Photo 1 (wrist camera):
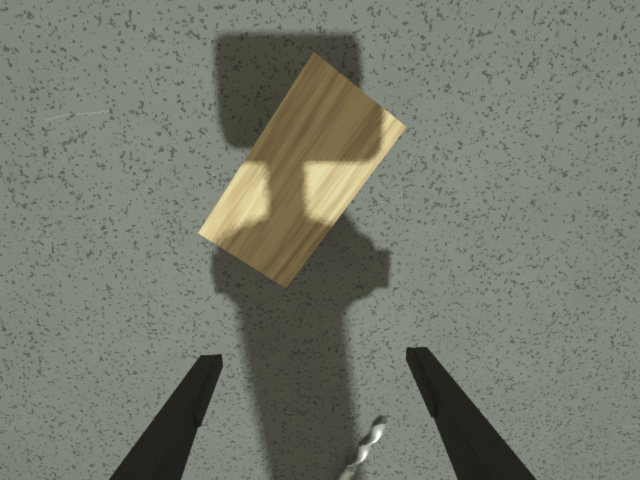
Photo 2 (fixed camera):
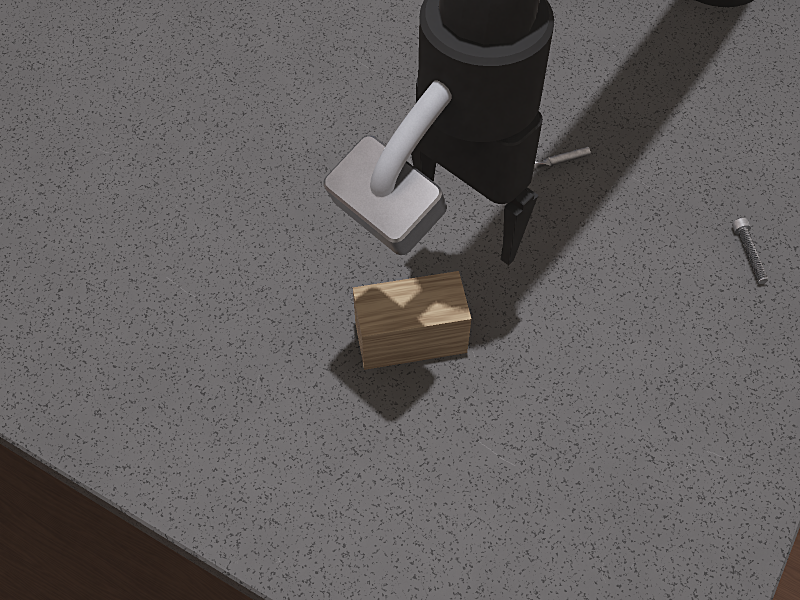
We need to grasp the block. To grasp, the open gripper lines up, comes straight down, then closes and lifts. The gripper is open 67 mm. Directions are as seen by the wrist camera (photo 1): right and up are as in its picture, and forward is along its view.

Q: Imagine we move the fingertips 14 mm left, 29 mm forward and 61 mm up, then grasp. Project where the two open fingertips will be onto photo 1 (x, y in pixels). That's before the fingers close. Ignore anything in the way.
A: (211, 200) and (359, 196)

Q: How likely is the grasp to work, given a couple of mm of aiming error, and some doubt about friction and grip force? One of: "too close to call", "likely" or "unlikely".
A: likely

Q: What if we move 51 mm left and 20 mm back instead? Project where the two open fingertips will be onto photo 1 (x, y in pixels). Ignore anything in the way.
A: (33, 383) and (255, 375)

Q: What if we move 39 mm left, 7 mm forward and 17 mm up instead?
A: (126, 309) and (300, 303)
